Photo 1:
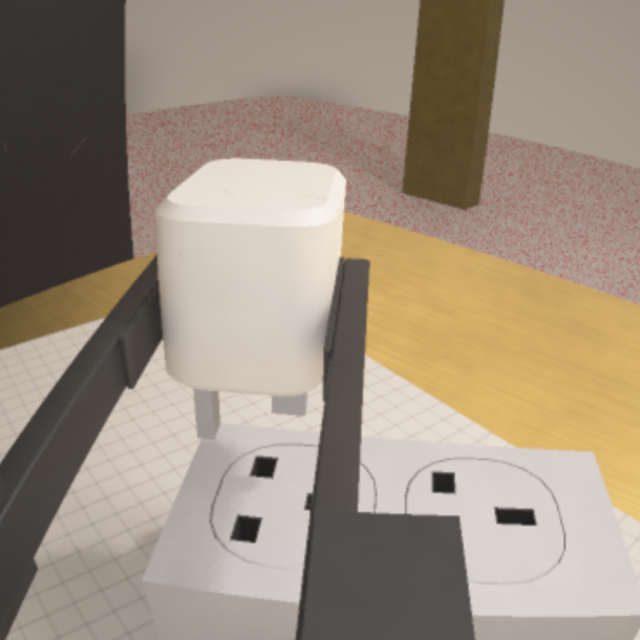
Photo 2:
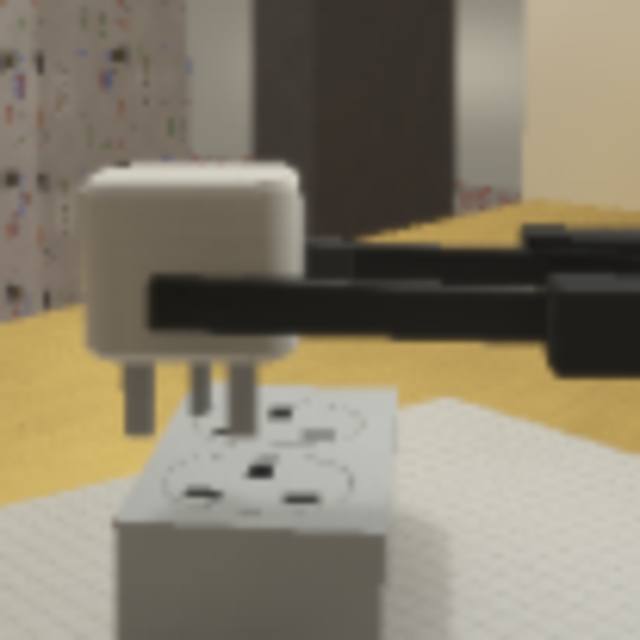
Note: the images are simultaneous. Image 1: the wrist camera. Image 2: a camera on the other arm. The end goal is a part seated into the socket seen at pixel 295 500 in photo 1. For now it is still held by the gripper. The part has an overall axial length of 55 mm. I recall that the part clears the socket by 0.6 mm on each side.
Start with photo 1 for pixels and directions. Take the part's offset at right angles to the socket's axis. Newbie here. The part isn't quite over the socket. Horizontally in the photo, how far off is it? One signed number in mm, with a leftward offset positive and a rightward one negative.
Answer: +8.0 mm
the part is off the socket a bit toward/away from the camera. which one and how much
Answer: away, 14.0 mm
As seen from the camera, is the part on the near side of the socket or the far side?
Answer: far
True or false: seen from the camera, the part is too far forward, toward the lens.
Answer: False
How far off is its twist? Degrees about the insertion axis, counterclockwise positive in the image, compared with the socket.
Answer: +2
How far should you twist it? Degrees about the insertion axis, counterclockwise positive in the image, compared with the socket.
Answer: -2
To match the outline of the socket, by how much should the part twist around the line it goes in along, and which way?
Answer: Clockwise, 2°.
